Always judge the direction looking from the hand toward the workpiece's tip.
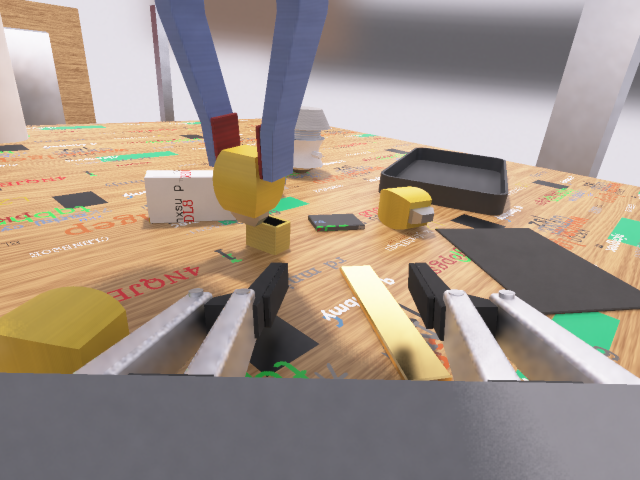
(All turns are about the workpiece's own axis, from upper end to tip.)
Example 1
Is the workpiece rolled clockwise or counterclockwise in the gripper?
Counterclockwise
